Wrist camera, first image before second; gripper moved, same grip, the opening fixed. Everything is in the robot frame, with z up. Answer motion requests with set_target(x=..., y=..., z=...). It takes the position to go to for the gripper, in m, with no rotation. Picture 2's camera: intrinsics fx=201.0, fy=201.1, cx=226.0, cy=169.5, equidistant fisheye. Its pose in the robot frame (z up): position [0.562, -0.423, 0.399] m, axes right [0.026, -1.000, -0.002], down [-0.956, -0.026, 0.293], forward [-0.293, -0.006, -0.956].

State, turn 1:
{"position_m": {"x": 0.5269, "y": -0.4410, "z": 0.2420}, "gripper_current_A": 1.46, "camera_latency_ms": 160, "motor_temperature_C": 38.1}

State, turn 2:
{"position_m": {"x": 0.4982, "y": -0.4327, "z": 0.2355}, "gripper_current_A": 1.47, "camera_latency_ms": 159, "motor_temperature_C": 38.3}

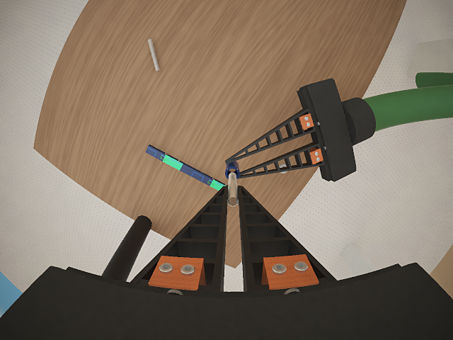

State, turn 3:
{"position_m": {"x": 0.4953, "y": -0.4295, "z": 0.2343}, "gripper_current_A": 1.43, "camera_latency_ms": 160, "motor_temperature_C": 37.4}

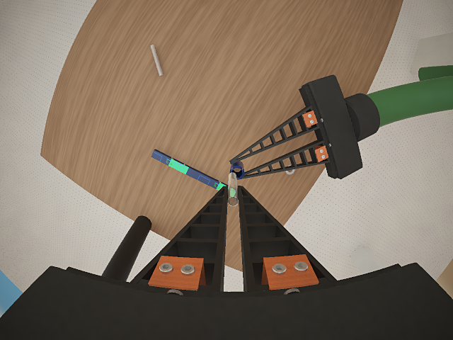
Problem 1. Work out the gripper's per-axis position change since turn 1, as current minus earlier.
{"x": -0.0316, "y": 0.0115, "z": -0.0077}

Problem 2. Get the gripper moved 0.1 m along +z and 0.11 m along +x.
set_target(x=0.6053, y=-0.4295, z=0.3343)
